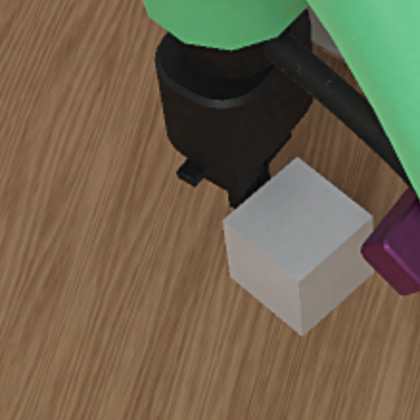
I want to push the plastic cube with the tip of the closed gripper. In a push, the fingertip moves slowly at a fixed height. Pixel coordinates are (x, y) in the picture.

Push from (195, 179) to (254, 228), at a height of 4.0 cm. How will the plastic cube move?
It slides, and turns counterclockwise by about 15° (seen from above).

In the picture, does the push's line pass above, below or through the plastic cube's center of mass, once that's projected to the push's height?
Below it

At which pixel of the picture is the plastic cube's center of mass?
(299, 247)

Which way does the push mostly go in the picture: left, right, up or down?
right
